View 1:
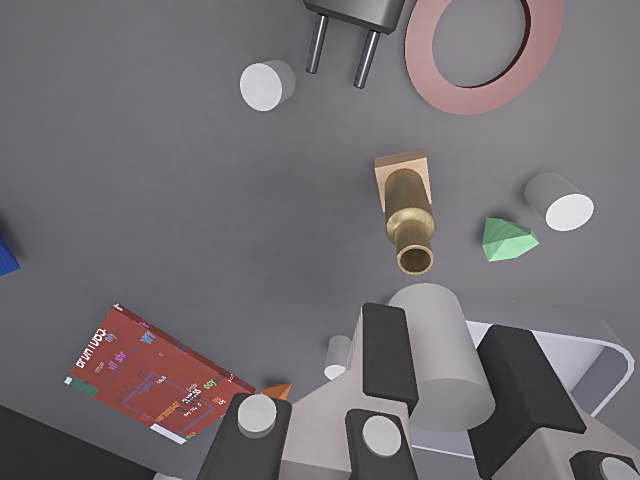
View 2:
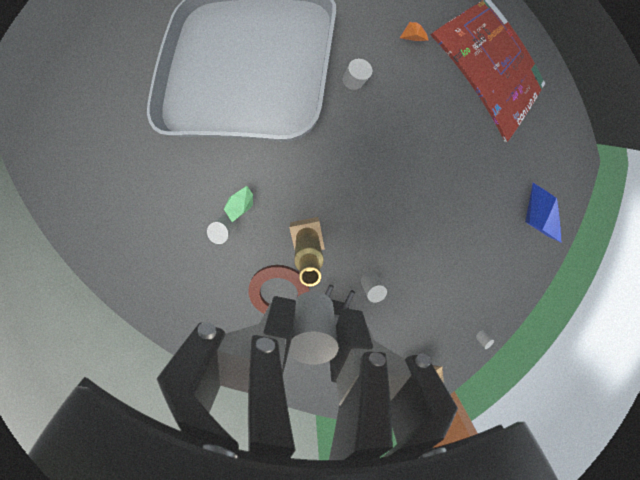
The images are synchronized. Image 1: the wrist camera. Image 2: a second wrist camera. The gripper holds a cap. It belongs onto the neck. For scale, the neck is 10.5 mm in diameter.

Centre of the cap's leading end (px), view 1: [422, 309]
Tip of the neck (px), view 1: [415, 260]
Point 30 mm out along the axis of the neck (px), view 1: [428, 342]
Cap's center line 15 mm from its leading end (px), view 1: [435, 364]
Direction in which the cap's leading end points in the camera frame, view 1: [0.11, -0.53, 0.84]
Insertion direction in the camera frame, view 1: [0.15, -0.52, 0.84]
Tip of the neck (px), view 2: [310, 277]
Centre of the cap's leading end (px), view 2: [313, 307]
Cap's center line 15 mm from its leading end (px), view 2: [313, 331]
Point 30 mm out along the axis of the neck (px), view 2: [313, 316]
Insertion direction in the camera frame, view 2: [-0.05, -0.29, 0.96]
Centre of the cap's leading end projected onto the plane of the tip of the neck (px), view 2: [311, 280]
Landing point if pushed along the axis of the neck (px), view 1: [414, 255]
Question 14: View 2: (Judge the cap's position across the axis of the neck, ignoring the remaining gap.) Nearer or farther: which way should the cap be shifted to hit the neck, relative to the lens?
Nearer
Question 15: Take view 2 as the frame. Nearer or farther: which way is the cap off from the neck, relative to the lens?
Farther
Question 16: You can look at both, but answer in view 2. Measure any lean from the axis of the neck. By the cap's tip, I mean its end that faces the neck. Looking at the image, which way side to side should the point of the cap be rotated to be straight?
Left
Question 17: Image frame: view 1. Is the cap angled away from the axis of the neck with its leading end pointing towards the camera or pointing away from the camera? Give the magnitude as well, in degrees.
1.1 deg towards
